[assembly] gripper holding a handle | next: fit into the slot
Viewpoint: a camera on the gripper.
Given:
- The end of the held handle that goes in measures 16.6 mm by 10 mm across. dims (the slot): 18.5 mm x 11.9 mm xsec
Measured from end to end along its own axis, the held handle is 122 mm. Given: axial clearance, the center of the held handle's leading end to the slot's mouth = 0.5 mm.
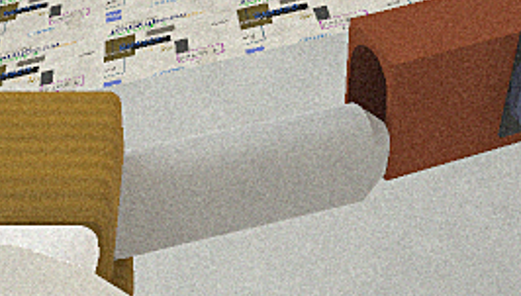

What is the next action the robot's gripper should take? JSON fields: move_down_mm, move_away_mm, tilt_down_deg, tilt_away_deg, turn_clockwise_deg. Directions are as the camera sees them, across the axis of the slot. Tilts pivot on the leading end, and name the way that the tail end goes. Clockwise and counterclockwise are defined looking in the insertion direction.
{"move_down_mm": -7.5, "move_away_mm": 0.9, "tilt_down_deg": 3, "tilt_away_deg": 2, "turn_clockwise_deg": 0}
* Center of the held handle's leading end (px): [378, 148]
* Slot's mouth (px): [366, 101]
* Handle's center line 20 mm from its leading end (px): [258, 175]
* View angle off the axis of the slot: 65°
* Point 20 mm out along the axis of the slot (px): [246, 133]
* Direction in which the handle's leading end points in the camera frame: [0.95, -0.22, 0.23]
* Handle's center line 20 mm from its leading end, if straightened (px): [258, 182]
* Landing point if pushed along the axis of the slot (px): [380, 147]
